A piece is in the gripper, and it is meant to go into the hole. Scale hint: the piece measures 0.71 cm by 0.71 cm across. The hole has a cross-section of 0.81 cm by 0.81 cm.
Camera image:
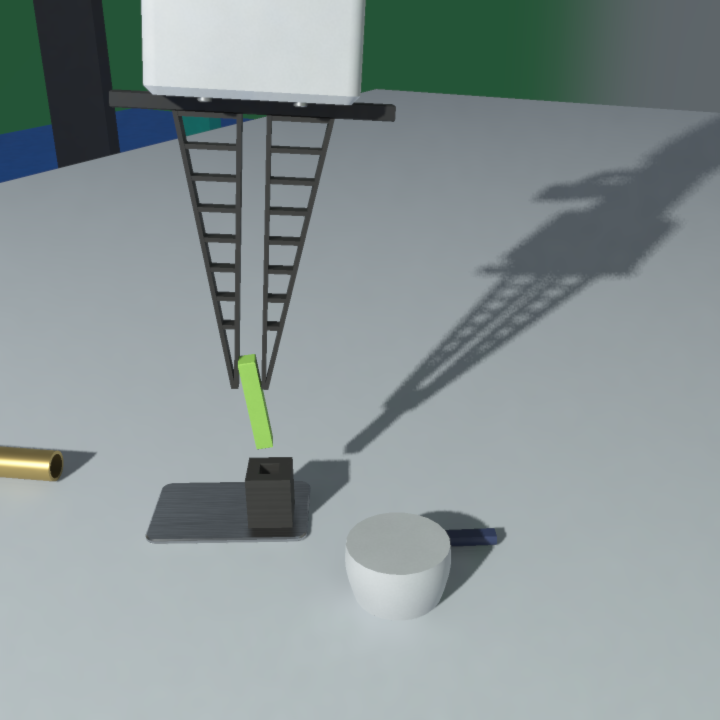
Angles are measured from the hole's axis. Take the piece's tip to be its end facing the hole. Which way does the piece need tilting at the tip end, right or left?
Left
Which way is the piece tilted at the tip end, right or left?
Right
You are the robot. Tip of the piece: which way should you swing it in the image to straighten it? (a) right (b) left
b
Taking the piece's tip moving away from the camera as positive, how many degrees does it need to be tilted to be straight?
-8°
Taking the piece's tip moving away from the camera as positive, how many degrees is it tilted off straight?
8°
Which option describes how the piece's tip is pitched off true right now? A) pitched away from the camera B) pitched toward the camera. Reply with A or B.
A
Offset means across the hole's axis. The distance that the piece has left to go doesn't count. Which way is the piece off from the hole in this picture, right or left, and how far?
Left, 1.1 mm
